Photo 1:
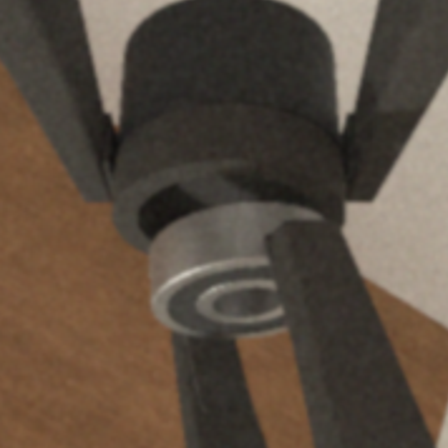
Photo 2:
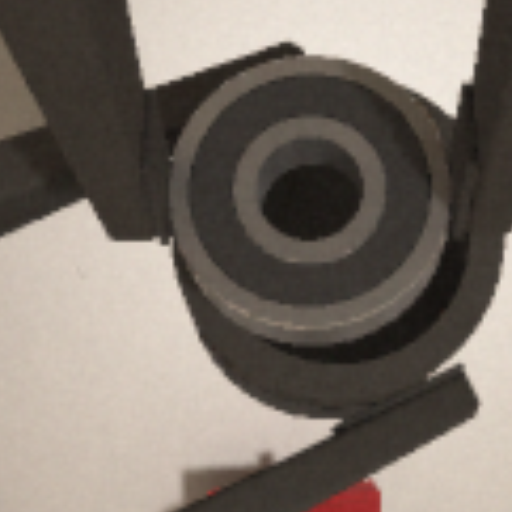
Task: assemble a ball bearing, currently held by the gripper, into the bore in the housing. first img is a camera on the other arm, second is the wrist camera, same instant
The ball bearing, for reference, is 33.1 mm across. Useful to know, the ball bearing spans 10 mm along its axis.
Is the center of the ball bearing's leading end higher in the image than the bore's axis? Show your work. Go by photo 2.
Leading end at (312, 213), bore at (338, 232)
Gap along the axis ≈ 7.2 mm
Pushed straight in, it lands at (311, 224)
Its miss has a component of 7.7 px up in the image
Scale that way ≈ 7.67 px/mm
Offset = 7.7 / 7.67 = 1.0 mm
So: yes
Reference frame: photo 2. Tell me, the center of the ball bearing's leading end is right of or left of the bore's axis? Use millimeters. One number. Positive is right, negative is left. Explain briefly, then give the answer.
Leading end at (312, 213), bore at (338, 232)
Gap along the axis ≈ 7.2 mm
Pushed straight in, it lands at (311, 224)
Its miss has a component of 27.4 px left
Scale that way ≈ 7.82 px/mm
Offset = 27.4 / 7.82 = 3.5 mm
So: -3.5
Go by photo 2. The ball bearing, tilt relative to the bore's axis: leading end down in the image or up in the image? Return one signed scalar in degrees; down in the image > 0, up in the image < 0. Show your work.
Leading end at (312, 213)
10 mm back along its center line: (309, 188)
If it were straight, that would be at (315, 194)
The difference has a component of 5.8 px up in the image
At about 8.44 px/mm, that's 5.8 / 8.44 = 0.7 mm
Its rear end leans asin(0.7 / 10) = 4° that way, so its leading end points down in the image
So: 4
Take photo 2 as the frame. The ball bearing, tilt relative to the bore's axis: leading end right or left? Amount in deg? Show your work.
Leading end at (312, 213)
10 mm back along its center line: (309, 188)
If it were straight, that would be at (315, 194)
The difference has a component of 6.0 px left
At about 8.64 px/mm, that's 6.0 / 8.64 = 0.7 mm
Its rear end leans asin(0.7 / 10) = 4° that way, so its leading end points right
So: 4° right
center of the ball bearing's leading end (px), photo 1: (242, 250)
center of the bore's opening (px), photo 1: (229, 222)
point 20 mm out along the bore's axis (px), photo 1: (229, 323)
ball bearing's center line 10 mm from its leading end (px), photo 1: (248, 301)
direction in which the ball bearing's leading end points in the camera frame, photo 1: [-0.09, -0.88, 0.48]
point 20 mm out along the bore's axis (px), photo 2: (347, 197)
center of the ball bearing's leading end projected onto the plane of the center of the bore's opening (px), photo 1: (242, 215)
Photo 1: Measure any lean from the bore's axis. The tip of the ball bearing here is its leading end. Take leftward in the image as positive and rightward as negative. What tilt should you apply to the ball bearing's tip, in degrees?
-5°
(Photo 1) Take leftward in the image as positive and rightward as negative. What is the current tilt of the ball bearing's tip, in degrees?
5°
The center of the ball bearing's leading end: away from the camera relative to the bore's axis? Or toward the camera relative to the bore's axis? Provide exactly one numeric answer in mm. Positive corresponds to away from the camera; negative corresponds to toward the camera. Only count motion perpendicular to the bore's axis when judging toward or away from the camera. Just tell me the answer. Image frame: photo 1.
-2.7
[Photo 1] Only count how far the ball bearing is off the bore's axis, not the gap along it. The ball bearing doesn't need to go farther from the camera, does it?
Yes, it does.
